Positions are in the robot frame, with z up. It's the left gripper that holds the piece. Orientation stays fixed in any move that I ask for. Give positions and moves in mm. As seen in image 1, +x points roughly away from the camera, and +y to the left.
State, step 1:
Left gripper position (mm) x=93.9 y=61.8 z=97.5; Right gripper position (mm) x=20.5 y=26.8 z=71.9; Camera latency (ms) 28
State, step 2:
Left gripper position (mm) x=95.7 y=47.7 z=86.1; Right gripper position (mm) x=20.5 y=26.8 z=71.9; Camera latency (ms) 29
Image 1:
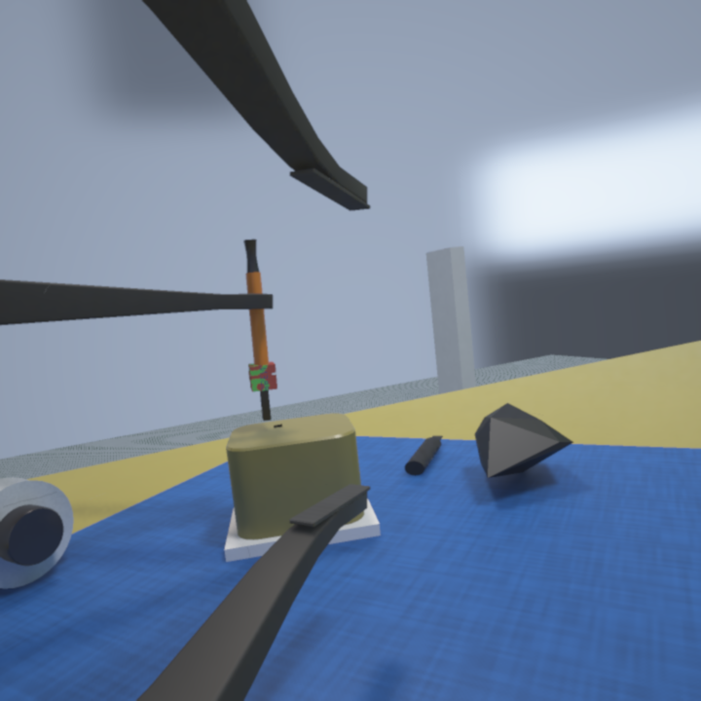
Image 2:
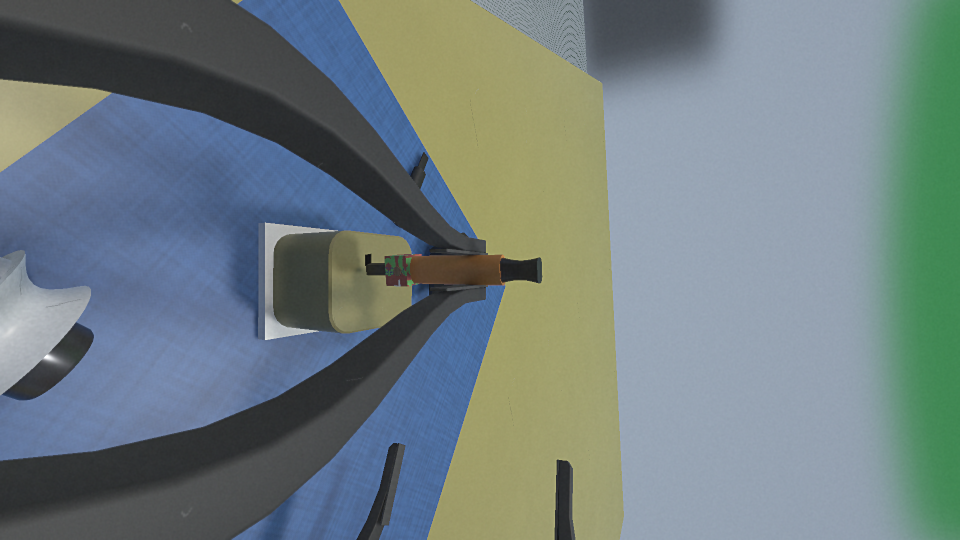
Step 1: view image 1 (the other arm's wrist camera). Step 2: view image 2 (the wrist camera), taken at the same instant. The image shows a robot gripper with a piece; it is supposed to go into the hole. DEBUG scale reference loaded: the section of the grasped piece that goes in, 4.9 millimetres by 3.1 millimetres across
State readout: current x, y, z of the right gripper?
x=20.5 y=26.8 z=71.9
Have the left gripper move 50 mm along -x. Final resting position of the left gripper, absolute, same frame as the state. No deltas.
x=45.7 y=47.7 z=86.1
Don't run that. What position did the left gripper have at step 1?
x=93.9 y=61.8 z=97.5
